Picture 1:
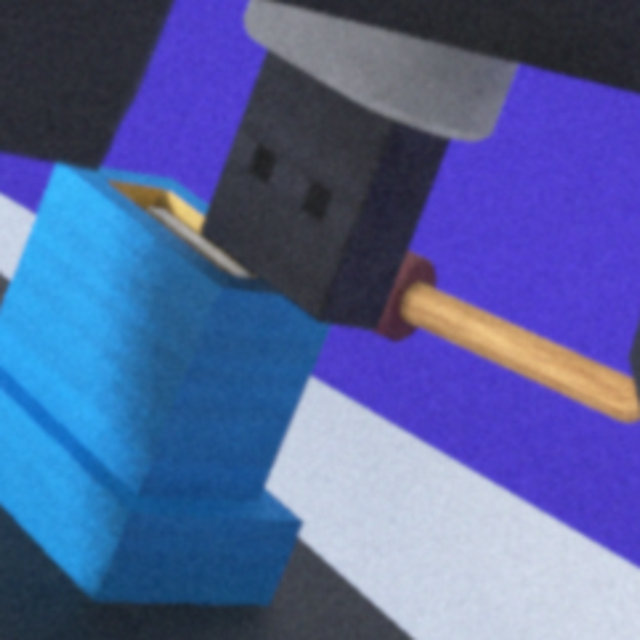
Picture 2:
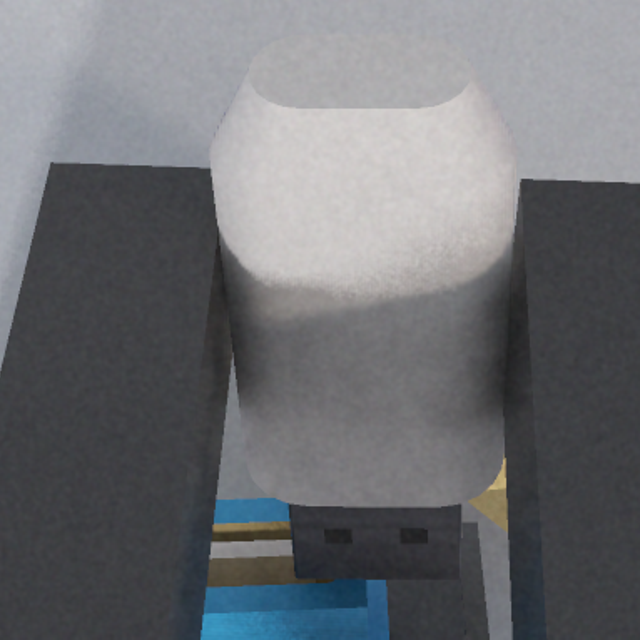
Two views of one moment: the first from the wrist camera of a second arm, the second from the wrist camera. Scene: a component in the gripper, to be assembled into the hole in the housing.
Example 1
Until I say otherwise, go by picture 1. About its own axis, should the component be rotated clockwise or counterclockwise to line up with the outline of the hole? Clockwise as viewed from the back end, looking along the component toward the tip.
Counterclockwise
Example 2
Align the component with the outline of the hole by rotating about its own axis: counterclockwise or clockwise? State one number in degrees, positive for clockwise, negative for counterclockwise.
-4
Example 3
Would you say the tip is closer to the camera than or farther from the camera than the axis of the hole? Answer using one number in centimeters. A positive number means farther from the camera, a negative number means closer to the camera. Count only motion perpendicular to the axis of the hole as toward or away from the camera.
-0.75
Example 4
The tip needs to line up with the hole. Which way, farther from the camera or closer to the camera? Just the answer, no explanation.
Farther
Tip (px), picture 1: [284, 281]
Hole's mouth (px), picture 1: [195, 229]
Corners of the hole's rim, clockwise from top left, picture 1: [102, 178], [167, 189], [292, 283], [225, 274]
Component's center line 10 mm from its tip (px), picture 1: [347, 116]
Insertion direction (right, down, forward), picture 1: [-0.35, 0.93, 0.14]
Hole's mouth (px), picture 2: [250, 553]
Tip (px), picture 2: [378, 553]
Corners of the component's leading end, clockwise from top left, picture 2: [298, 526], [460, 527], [461, 582], [294, 580]
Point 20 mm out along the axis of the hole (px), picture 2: [238, 383]
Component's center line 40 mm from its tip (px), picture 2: [363, 165]
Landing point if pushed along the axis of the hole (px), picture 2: [378, 563]
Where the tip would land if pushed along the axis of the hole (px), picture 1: [276, 301]
